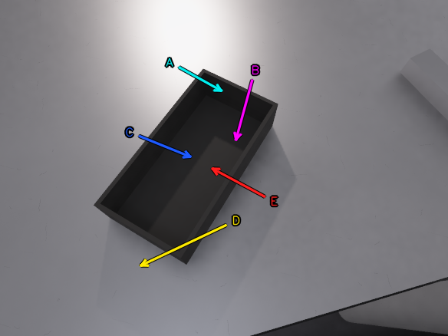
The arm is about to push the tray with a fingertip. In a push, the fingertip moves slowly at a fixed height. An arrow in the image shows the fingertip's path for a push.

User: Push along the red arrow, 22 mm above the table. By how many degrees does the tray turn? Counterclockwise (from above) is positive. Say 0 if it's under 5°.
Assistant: 0
